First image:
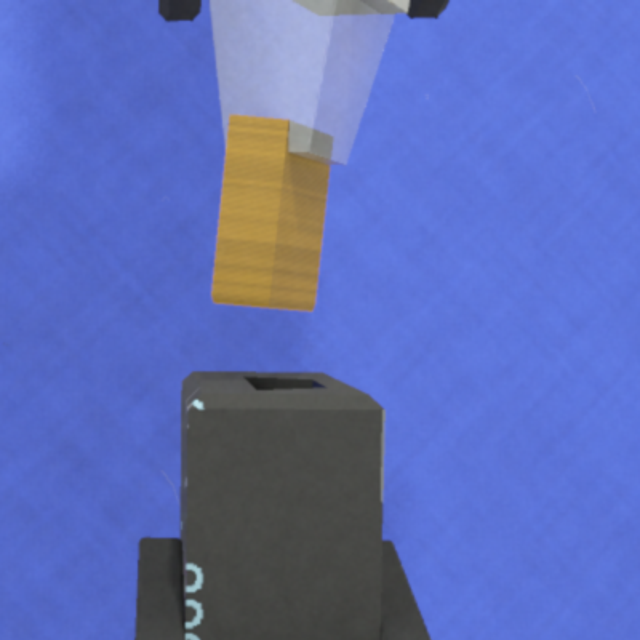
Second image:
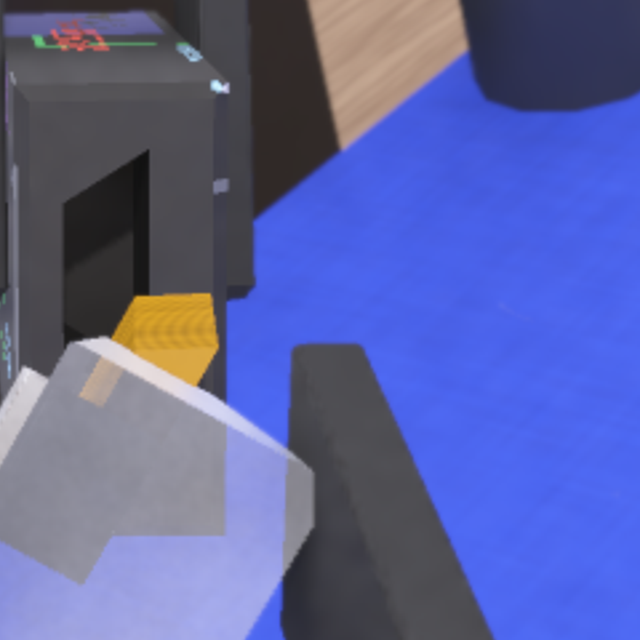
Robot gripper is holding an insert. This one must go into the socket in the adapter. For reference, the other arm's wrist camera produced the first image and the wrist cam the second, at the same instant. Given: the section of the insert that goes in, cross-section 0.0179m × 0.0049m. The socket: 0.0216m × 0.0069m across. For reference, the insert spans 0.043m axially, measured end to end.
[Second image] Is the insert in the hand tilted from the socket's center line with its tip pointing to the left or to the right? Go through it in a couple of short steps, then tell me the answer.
Tip at [126, 373]
30 mm back along its center line: [123, 488]
If it were straight, that would be at [165, 490]
The difference has a component of 41.8 px to the left
At about 15.48 px/mm, that's 41.8 / 15.48 = 2.7 mm
Its rear end leans asin(2.7 / 30) = 5° that way, so its tip points to the right
Answer: Right
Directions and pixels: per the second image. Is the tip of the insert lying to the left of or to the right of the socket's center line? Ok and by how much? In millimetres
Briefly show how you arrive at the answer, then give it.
Tip at [126, 373], socket at [106, 281]
Gap along the axis ≈ 7.3 mm
Pushed straight in, it lands at [118, 351]
Its miss has a component of 13.8 px to the right
Scale that way ≈ 12.39 px/mm
Offset = 13.8 / 12.39 = 1.1 mm
Answer: Right, 1.1 mm
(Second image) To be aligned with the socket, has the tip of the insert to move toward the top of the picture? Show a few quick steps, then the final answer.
Tip at [126, 373], socket at [106, 281]
Gap along the axis ≈ 7.3 mm
Pushed straight in, it lands at [118, 351]
Its miss has a component of 69.6 px toward the bottom of the picture
Scale that way ≈ 12.07 px/mm
Offset = 69.6 / 12.07 = 5.8 mm
Answer: Yes
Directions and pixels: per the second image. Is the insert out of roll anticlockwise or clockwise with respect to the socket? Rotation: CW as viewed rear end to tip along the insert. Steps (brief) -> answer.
Across its tip, its midline runs from [100, 359] to [152, 388]
Matched to the socket, that would run from [96, 373] to [156, 374]
So it's rolled about 29° clockwise
Answer: Clockwise
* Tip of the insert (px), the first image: [270, 308]
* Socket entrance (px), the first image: [284, 383]
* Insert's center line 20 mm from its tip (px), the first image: [291, 110]
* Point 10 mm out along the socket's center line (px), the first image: [286, 281]
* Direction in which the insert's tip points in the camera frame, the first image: [-0.09, 0.99, 0.11]
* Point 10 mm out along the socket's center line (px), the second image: [116, 308]
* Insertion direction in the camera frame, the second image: [0.04, -0.15, 0.99]
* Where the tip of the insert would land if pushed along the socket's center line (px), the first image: [269, 379]
